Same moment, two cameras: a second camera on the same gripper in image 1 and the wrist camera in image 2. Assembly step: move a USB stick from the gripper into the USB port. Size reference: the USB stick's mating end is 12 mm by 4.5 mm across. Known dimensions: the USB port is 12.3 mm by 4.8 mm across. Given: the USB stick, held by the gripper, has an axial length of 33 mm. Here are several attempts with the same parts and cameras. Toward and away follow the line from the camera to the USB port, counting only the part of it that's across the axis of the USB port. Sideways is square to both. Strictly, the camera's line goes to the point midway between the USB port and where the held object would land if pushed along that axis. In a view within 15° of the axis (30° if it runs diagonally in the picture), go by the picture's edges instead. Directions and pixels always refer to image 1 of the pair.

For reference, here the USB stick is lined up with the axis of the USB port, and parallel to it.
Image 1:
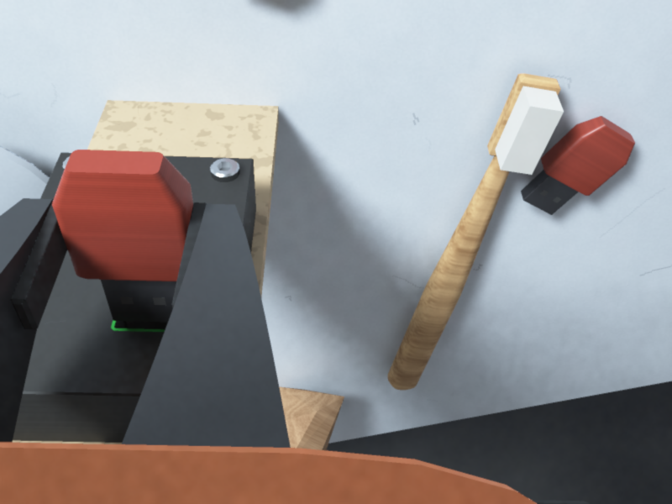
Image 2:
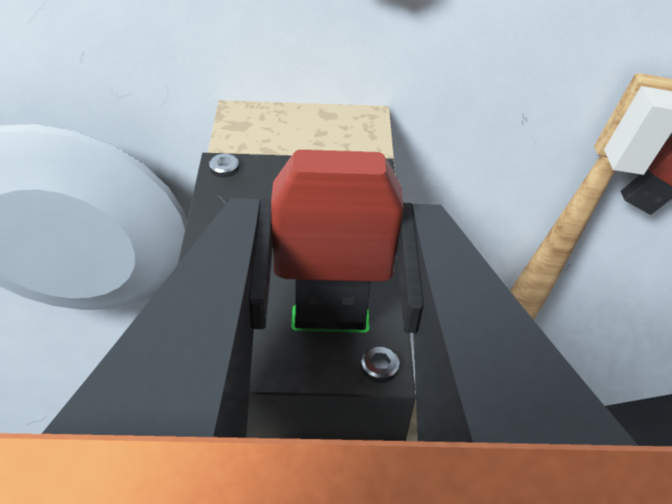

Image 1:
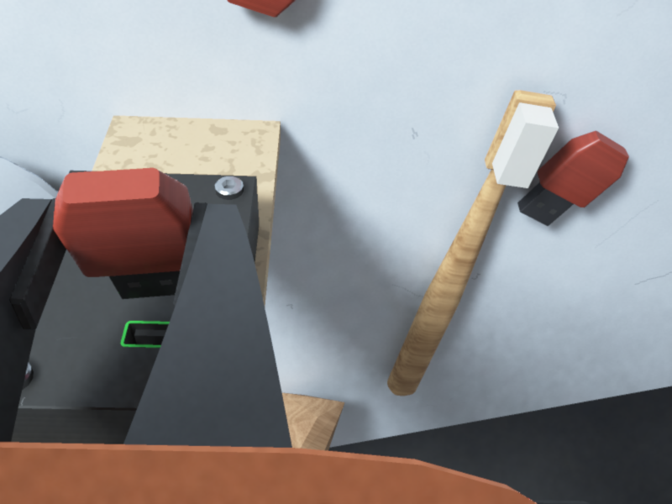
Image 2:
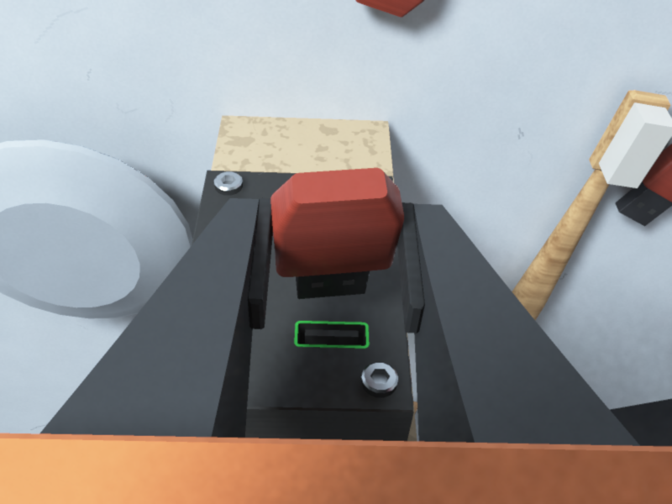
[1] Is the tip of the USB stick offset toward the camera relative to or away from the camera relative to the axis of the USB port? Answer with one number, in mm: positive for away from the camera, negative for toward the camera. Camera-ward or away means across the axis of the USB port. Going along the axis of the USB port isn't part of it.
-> 5.1
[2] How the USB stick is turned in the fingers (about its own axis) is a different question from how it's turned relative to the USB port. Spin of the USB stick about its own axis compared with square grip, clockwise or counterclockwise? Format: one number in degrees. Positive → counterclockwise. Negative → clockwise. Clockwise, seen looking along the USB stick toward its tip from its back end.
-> 6.9
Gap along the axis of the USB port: 7.3 mm

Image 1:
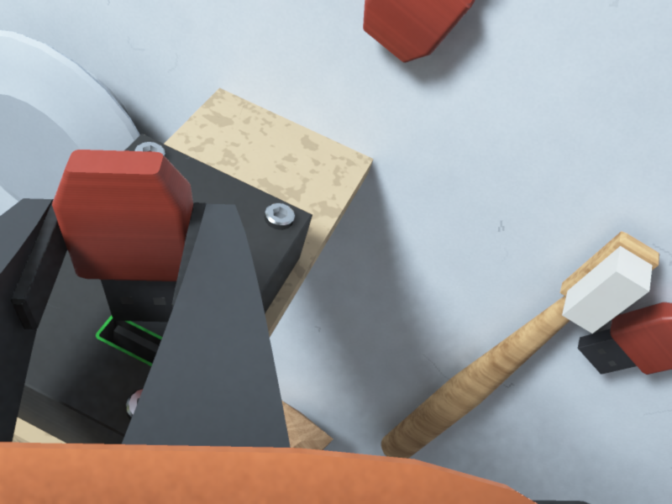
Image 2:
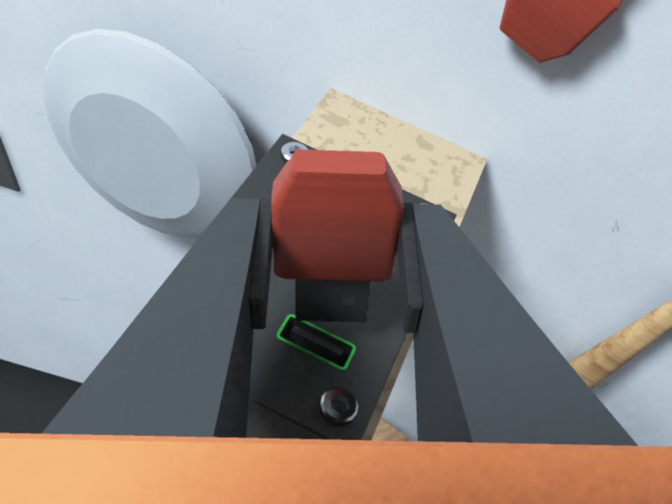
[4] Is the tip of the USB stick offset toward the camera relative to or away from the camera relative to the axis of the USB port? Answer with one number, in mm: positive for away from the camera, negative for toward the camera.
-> 3.4
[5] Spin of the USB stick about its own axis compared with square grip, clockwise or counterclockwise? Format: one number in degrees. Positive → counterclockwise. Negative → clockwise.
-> 0.0
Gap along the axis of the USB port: 4.0 mm

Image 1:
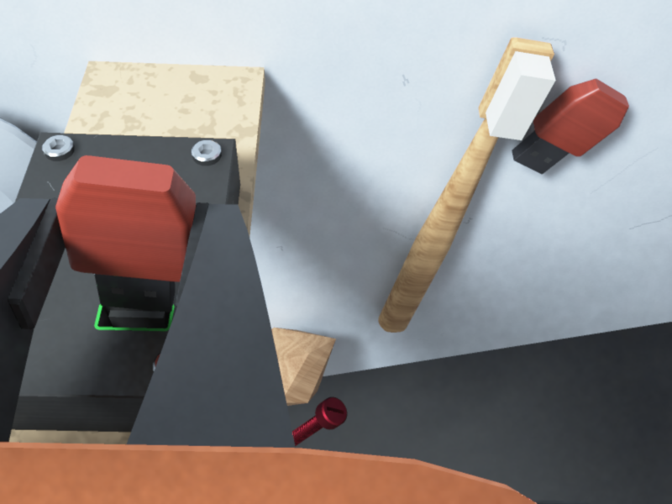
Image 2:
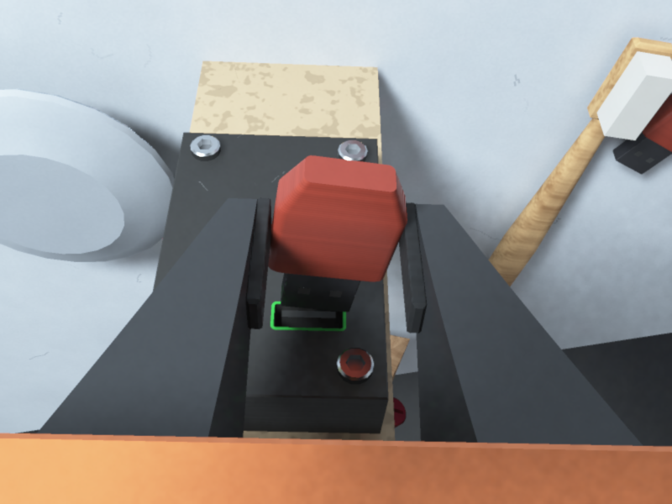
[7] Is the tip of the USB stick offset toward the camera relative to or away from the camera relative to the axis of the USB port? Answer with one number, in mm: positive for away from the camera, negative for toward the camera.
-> 0.8
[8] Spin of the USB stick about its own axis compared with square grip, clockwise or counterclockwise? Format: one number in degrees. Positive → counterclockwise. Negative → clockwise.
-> 0.0
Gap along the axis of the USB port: 3.7 mm
